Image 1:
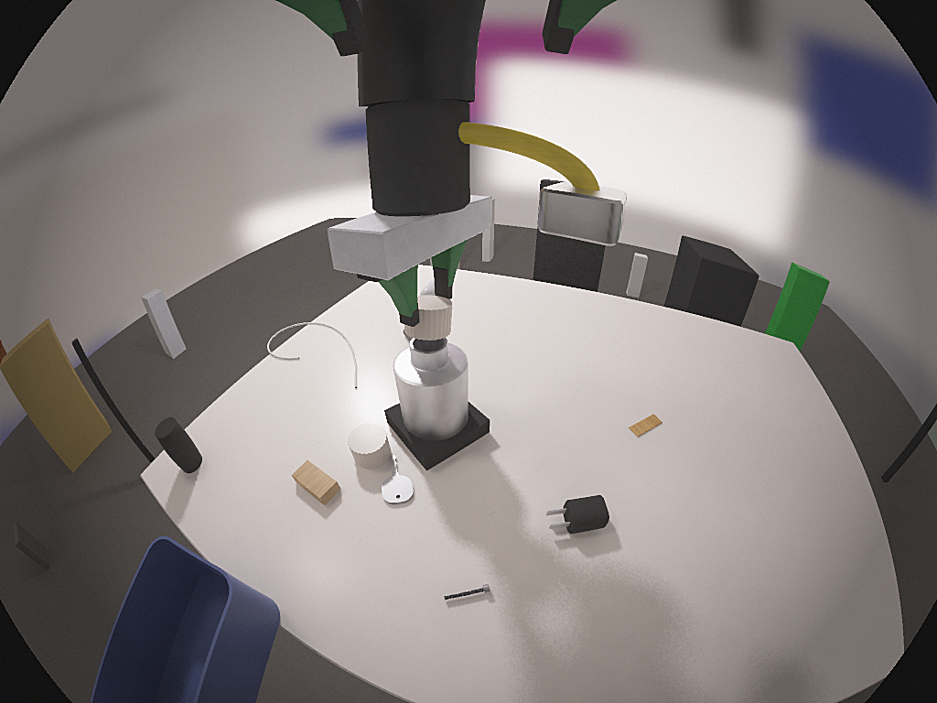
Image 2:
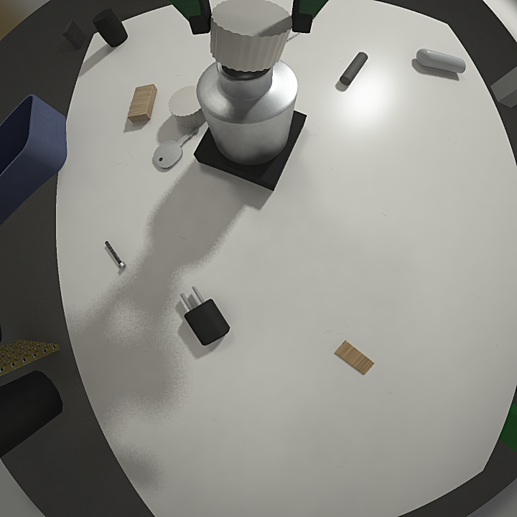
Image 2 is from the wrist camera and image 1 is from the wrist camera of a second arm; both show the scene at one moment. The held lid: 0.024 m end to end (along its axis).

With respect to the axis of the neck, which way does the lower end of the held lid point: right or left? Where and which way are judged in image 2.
left

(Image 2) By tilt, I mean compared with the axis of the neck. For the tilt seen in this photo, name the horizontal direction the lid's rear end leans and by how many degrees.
Right, 10°
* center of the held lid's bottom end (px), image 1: (427, 330)
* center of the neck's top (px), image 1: (428, 342)
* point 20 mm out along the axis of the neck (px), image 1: (426, 321)
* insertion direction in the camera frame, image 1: [0.00, 0.81, 0.58]
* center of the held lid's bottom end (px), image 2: (246, 48)
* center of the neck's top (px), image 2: (244, 62)
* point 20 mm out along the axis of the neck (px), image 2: (242, 37)
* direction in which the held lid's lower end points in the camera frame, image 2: [-0.18, 0.00, 0.98]
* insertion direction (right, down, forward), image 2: [0.00, 0.00, 1.00]
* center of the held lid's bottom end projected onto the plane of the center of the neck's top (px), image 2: (247, 61)
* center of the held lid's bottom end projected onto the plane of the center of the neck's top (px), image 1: (428, 341)
